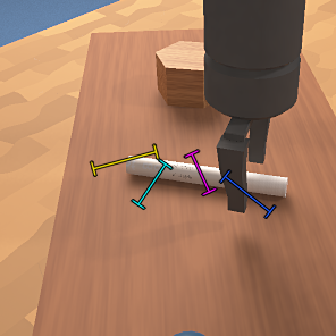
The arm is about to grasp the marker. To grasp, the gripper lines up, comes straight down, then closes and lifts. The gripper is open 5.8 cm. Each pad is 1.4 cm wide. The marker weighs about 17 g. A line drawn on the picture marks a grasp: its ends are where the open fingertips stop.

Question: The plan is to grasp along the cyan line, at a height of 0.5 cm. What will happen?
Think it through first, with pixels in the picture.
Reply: Open fingertips: (138, 204) and (165, 164)
Way in: clear.
The fingers overlap it by 1.1 cm from their tips.
Width at the pads: 2.0 cm
Once gripped, the pads press on it head-on.
Weight: about 17 g
Center of mass: (206, 175), 4.2 cm horizontally from the middle of where it's gripped
The pads can hold that.
Answer: It's held firmly, and lifts cleanly.
